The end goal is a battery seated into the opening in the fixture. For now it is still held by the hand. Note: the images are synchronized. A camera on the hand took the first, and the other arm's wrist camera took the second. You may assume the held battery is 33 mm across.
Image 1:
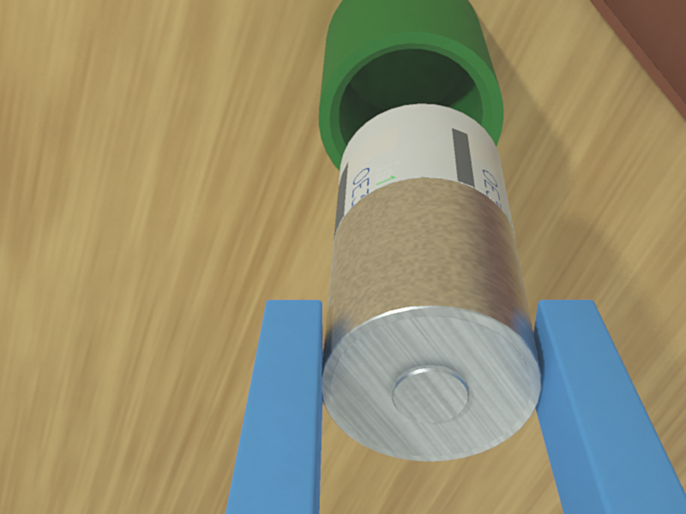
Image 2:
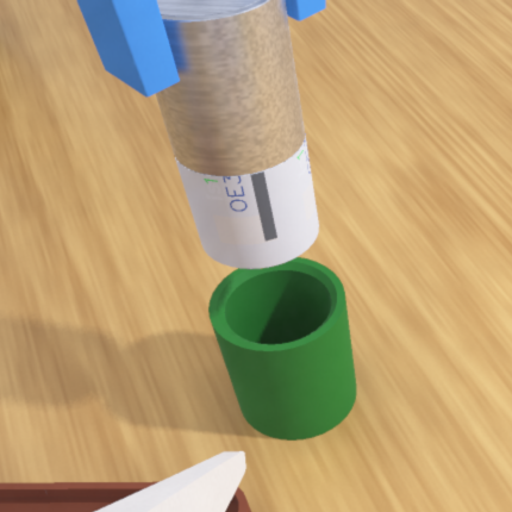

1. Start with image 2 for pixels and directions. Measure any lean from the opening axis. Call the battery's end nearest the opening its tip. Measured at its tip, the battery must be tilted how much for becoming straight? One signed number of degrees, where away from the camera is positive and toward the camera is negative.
+3°

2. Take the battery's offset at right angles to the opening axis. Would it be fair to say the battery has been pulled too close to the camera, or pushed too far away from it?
pulled

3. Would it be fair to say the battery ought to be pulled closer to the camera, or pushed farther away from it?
pushed

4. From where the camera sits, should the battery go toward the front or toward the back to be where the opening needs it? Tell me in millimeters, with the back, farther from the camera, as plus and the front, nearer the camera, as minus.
+1.0 mm
